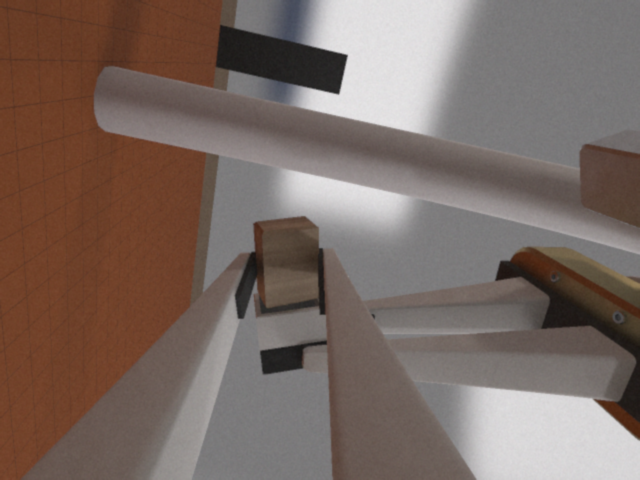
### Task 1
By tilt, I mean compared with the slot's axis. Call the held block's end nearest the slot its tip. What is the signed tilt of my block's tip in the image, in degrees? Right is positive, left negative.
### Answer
-2.6°
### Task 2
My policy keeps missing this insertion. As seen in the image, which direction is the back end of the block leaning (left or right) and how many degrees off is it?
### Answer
Right, 2.6 degrees
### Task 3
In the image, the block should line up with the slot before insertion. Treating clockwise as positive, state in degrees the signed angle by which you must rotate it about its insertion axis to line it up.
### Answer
+10.4°
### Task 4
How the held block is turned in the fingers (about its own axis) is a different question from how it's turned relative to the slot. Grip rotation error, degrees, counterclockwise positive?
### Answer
+20.9°
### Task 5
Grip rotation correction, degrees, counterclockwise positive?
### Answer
-20.9°
